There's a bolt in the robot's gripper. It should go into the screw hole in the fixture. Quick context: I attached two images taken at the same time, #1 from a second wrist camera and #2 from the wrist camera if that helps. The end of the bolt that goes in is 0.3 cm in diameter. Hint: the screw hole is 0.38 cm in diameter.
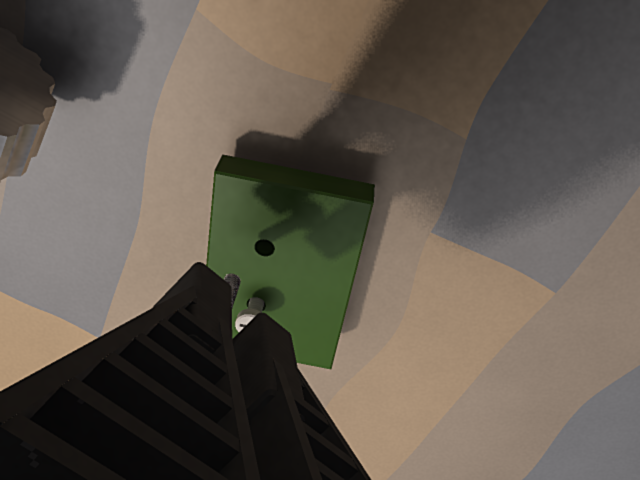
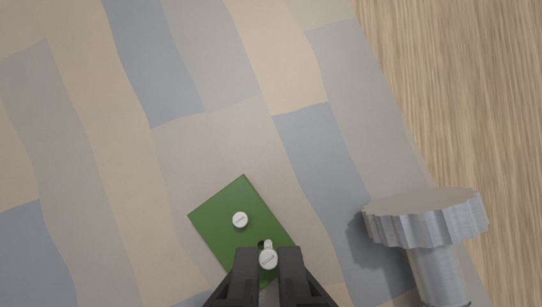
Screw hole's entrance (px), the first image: (264, 247)
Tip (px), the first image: (232, 279)
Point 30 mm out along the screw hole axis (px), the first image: (229, 364)
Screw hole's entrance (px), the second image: (262, 245)
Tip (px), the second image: (268, 243)
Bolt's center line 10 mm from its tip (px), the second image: (268, 252)
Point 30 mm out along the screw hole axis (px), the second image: (259, 276)
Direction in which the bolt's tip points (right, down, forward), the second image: [-0.02, 0.08, 1.00]
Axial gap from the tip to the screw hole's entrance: 9.4 mm
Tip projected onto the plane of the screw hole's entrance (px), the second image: (268, 236)
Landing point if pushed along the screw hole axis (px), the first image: (243, 249)

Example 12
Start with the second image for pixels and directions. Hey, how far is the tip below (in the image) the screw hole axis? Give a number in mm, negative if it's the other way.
-3.3

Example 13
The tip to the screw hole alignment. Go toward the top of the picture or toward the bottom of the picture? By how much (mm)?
Down, 3.3 mm

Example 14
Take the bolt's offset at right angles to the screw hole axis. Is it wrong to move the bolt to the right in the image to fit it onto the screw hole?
Yes

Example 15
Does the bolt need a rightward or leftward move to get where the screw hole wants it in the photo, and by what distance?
Leftward, 2.4 mm
